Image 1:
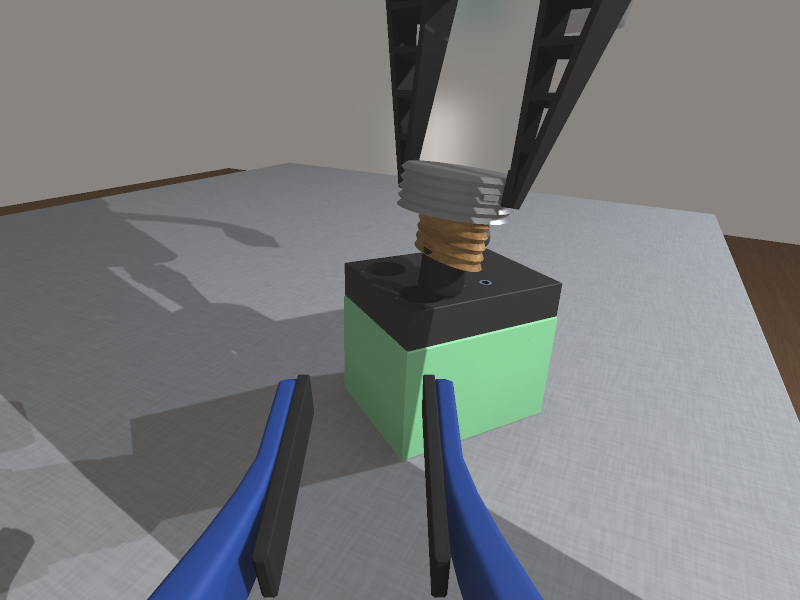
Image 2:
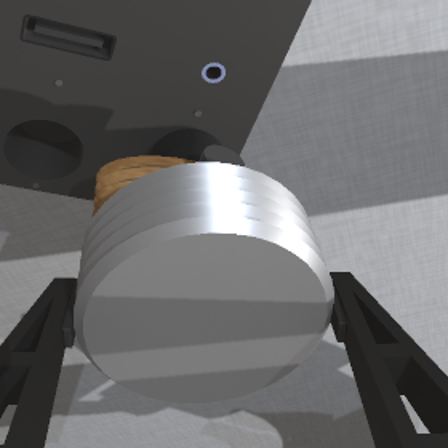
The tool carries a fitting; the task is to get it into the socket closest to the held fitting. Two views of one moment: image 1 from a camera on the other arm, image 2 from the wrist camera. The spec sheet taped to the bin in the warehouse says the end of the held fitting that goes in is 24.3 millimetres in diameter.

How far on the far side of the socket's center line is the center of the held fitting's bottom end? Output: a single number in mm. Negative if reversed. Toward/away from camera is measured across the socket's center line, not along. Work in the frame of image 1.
4.1
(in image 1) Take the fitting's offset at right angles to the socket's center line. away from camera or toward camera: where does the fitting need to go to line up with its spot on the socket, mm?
toward camera, 4.1 mm
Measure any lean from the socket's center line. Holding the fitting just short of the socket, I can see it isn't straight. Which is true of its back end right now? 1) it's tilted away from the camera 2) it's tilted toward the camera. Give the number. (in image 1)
1
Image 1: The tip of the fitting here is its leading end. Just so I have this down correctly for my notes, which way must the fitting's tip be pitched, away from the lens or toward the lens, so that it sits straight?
Away
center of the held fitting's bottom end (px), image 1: (440, 288)
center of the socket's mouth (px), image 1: (421, 293)
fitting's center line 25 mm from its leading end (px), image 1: (448, 242)
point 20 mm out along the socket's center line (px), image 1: (424, 257)
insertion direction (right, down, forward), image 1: [-0.04, 0.92, 0.40]
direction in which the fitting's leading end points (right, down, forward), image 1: [-0.14, 0.93, 0.34]
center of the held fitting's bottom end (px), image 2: (187, 159)
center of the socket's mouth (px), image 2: (173, 176)
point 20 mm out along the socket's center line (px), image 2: (174, 223)
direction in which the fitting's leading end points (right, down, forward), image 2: [-0.08, -0.46, 0.89]
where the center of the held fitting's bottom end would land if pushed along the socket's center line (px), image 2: (187, 154)
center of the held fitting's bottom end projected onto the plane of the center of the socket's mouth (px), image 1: (439, 292)
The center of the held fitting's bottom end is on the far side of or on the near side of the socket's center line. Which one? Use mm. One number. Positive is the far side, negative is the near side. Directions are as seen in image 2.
-9.0
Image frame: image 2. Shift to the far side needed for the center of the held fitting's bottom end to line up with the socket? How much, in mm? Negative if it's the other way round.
9.0
